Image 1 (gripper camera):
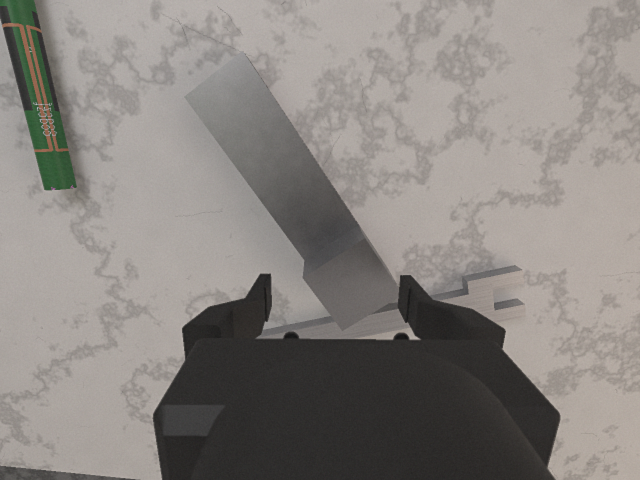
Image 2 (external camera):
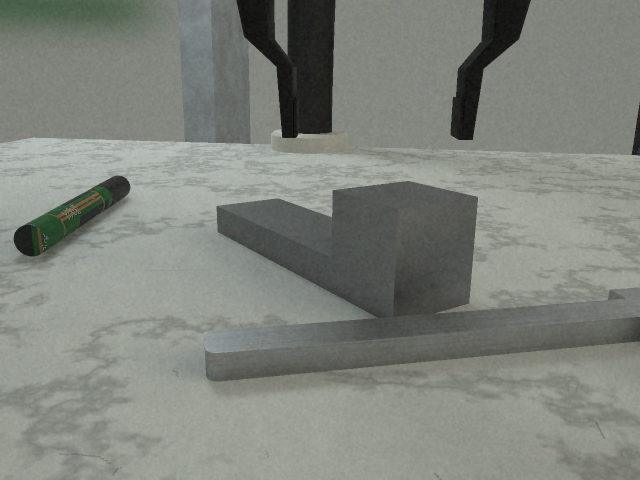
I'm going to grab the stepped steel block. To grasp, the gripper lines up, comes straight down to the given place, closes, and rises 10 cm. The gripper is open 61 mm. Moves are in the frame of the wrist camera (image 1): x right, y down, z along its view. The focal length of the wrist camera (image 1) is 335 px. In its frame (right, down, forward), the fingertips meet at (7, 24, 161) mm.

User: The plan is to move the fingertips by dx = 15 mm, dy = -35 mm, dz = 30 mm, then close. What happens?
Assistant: It slips out as the fingers close.

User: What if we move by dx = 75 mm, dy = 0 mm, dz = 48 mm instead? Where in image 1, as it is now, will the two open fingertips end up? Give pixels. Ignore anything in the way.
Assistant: (403, 278) and (500, 279)

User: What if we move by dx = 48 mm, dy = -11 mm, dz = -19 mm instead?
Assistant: (377, 269) and (520, 271)
